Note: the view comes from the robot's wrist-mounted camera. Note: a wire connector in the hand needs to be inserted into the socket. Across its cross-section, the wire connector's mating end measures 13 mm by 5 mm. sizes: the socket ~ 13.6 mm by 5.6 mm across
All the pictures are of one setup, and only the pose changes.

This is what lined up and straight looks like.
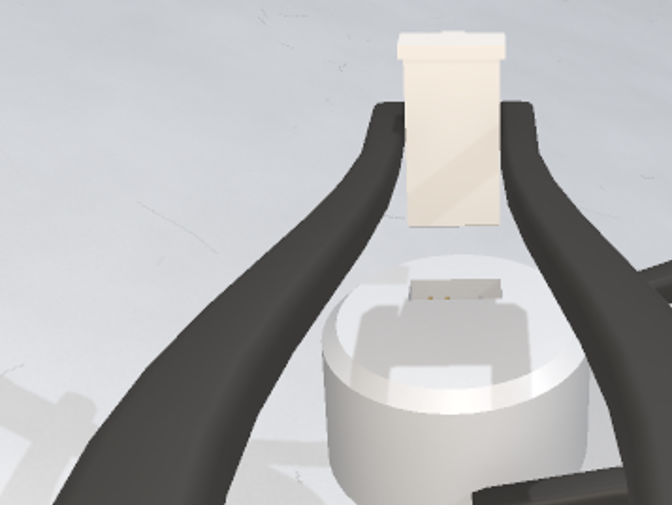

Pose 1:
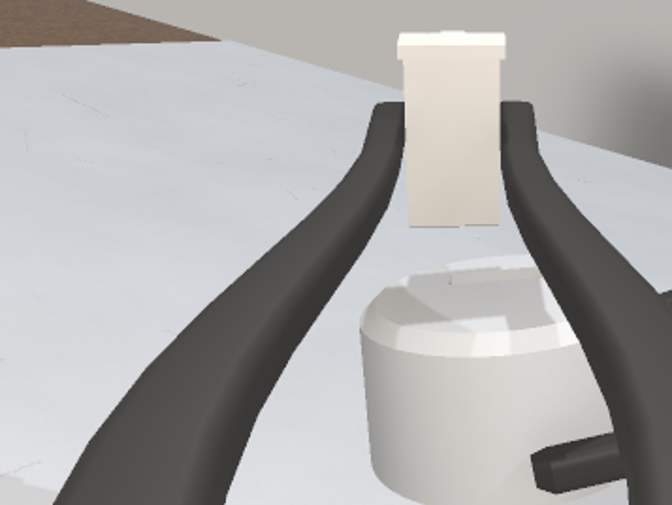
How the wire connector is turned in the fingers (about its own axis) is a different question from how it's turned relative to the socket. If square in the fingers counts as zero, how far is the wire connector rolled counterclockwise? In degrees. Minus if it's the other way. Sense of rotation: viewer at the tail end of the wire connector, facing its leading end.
0
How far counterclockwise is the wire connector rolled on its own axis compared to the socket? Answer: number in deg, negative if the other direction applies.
0
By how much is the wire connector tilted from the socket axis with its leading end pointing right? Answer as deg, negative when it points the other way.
-4
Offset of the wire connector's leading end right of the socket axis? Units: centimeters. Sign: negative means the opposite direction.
-0.56
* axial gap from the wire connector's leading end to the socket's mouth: 0.73 cm

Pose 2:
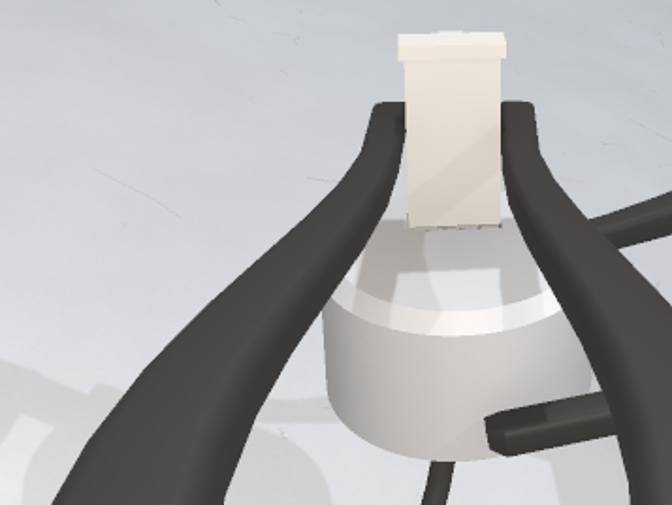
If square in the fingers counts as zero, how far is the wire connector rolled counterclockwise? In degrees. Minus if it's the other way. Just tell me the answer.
4
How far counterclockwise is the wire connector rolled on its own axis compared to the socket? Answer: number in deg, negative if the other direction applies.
0
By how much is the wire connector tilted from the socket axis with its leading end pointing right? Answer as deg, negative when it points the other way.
0
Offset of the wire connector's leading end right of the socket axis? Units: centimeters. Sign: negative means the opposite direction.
0.01
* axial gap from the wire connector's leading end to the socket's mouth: 0.02 cm

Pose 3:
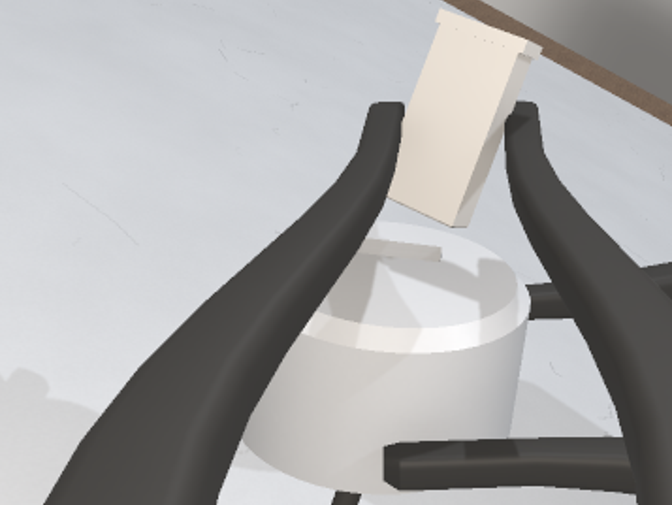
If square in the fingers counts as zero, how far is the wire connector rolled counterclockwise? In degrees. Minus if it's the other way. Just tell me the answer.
-27
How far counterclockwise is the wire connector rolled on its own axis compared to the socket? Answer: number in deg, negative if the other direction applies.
-30
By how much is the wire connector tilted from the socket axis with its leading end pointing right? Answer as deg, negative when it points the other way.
-13
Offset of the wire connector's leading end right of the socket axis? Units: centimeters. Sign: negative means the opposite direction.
0.31
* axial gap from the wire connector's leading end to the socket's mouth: 0.63 cm

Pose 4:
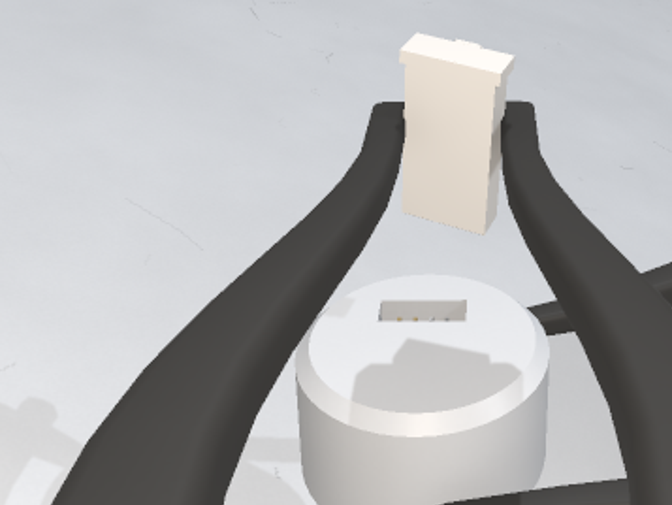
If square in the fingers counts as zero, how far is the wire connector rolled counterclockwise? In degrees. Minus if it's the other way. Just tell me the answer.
-21
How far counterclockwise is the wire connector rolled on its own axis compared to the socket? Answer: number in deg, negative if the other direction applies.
-21
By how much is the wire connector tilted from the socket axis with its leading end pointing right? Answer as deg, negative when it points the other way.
-2
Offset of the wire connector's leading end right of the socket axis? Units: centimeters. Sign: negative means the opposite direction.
0.41
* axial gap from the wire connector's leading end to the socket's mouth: 1.89 cm

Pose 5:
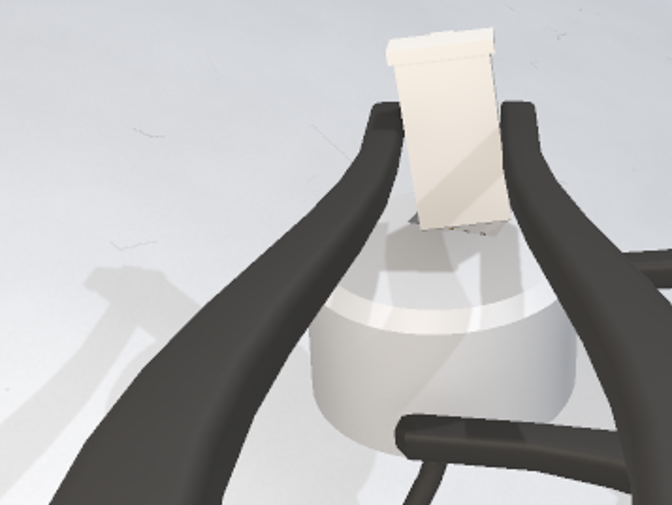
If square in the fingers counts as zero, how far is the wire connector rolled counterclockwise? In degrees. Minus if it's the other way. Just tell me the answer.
-1
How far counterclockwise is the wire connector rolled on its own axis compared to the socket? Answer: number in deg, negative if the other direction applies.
19
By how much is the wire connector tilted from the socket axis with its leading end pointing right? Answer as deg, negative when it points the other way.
7
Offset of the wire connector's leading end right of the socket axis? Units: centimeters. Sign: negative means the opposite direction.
0.13
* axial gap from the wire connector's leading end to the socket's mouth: 0.09 cm

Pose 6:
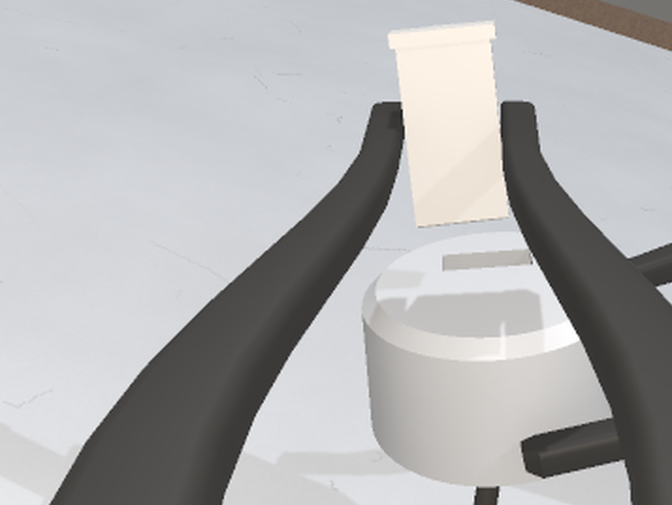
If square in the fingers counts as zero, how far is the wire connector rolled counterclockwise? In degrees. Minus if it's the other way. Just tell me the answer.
-1
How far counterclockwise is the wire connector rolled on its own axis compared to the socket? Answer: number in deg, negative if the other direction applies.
-2
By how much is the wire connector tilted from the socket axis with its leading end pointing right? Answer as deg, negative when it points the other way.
3
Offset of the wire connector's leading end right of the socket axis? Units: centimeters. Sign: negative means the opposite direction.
-0.32
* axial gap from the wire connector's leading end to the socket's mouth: 1.06 cm

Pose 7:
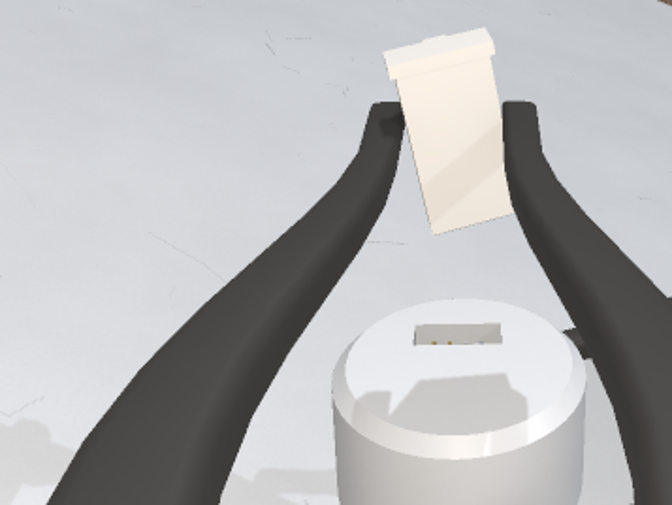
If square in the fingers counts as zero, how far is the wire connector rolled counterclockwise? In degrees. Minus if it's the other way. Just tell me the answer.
11
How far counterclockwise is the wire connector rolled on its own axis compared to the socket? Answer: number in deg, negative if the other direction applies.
11
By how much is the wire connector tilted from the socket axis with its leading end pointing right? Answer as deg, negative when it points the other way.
10
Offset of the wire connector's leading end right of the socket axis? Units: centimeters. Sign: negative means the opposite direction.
0.26
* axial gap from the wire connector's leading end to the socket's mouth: 2.25 cm
